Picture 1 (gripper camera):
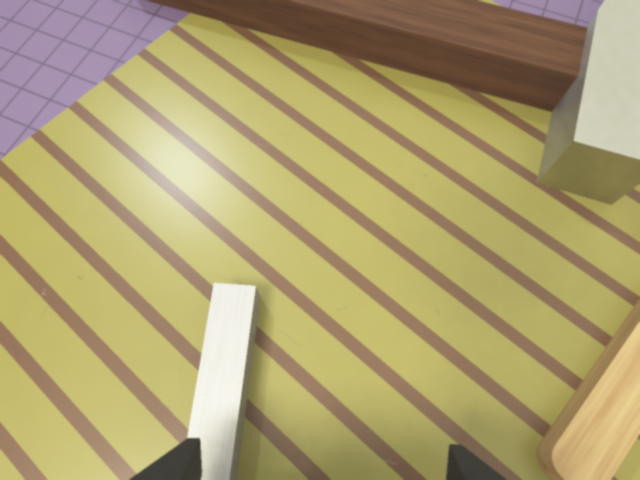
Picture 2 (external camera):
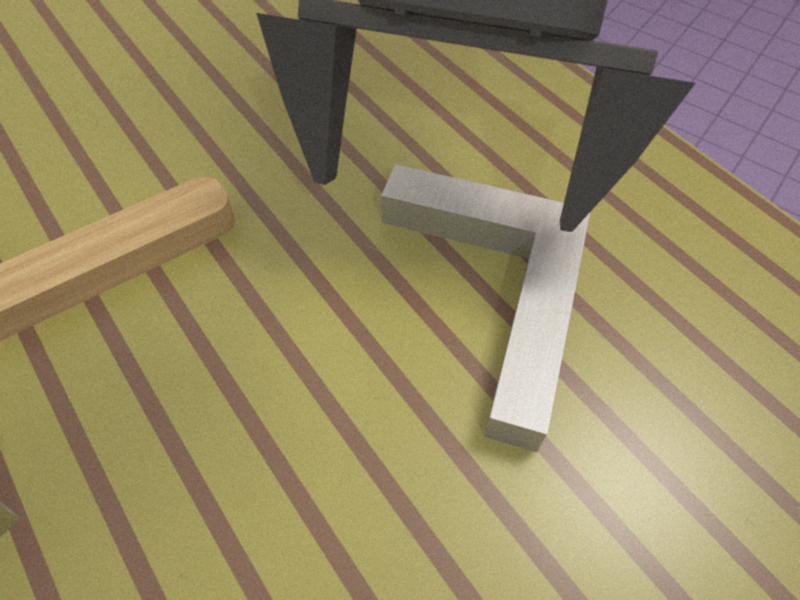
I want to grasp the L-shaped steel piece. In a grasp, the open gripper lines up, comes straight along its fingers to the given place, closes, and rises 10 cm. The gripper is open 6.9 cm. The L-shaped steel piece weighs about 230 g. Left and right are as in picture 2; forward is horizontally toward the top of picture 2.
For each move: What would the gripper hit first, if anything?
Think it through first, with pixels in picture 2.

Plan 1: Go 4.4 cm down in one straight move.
Path of the gripper's tip: (442, 203) to (434, 287)
Height above the table: 3.2 cm to -1.2 cm
After 1.6 cm, a finger hits the L-shaped steel piece at (559, 253).
Answer: The L-shaped steel piece
